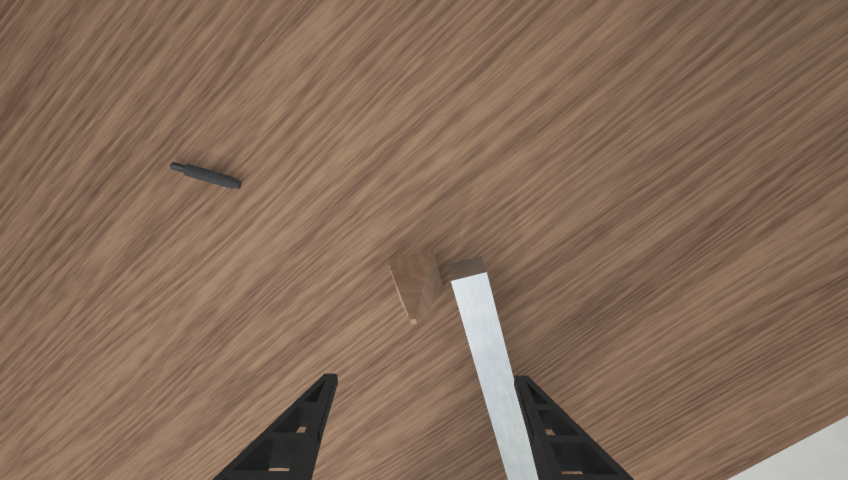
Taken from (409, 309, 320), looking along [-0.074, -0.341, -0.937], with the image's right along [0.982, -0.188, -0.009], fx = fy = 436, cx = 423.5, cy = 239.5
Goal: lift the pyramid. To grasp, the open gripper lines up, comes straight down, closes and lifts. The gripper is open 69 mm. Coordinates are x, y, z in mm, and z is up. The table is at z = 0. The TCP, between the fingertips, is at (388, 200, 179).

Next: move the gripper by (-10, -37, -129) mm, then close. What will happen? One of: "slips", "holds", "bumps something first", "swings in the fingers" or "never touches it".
holds

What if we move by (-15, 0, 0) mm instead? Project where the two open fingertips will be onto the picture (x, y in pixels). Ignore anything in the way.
(301, 383) and (476, 384)

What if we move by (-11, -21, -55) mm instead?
(347, 346) and (478, 347)

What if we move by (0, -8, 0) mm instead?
(342, 394) and (516, 396)

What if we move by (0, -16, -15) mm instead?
(353, 387) and (512, 388)
